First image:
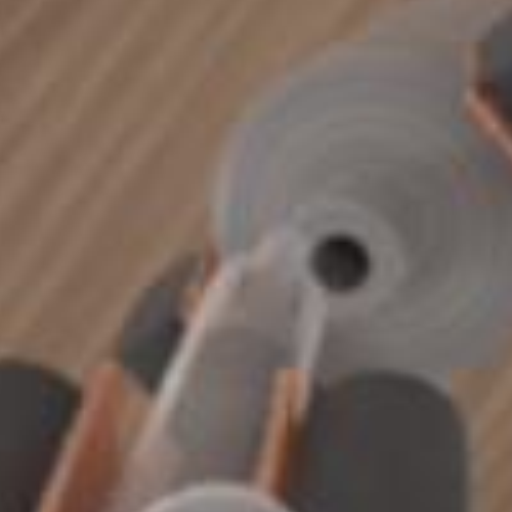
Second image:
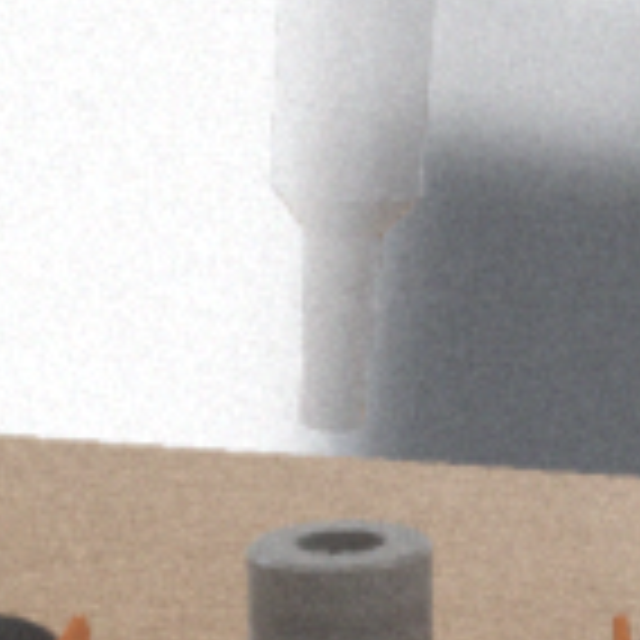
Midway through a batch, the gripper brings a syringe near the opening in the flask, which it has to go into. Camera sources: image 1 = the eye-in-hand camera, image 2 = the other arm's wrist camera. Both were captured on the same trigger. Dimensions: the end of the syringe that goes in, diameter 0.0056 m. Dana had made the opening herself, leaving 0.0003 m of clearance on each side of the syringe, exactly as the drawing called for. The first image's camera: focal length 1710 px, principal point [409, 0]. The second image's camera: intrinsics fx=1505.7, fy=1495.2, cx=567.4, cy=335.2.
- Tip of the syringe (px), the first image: [284, 250]
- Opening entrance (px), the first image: [340, 264]
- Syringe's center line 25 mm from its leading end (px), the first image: [254, 338]
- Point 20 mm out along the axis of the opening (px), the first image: [293, 320]
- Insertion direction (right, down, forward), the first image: [0.17, -0.10, 0.98]
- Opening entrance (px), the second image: [340, 541]
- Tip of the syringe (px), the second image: [331, 422]
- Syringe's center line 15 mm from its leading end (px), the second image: [343, 217]
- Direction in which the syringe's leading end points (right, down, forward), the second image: [-0.09, 0.96, 0.25]
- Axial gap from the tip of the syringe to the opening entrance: 0.7 cm
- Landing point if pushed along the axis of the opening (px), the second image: [333, 523]
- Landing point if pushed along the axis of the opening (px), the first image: [302, 232]
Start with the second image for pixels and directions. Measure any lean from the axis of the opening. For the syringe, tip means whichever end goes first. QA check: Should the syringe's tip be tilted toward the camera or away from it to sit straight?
The tip should be tilted 8° toward the camera.
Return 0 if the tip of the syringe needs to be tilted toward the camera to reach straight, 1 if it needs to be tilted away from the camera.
0
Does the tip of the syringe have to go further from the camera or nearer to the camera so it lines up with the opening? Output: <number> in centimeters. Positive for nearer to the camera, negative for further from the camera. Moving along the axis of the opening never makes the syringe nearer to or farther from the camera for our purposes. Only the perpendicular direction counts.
+0.5
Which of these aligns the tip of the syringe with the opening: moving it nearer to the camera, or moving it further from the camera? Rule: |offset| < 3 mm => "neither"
Nearer
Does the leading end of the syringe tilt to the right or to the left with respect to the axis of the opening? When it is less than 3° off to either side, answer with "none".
Left
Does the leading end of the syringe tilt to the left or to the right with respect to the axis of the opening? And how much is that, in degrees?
4° left
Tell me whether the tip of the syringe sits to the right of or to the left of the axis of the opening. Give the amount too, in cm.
0.0 cm
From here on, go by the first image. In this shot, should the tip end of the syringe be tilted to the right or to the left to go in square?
It should be tilted to the right.
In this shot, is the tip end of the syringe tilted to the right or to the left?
It's tilted to the left.
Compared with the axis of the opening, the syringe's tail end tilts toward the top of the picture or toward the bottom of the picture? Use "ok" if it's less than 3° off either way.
ok
